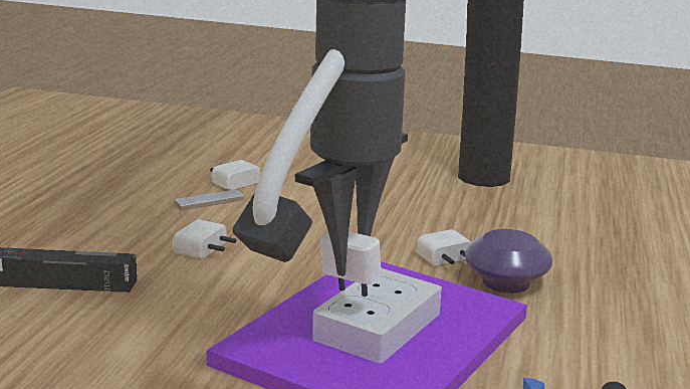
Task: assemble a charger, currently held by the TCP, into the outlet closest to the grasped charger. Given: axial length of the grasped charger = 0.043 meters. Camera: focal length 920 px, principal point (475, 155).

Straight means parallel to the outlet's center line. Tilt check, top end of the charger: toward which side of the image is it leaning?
Left

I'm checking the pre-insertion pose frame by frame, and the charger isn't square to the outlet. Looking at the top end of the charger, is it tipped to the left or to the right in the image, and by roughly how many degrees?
To the left, about 6°

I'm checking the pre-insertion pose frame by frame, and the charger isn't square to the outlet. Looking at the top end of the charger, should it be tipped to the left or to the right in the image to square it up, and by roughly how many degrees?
To the right, about 6°

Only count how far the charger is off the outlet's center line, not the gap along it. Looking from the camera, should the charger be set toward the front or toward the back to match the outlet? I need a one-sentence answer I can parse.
It should be set toward the front.

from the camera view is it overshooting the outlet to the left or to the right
to the left

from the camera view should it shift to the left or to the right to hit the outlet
to the right
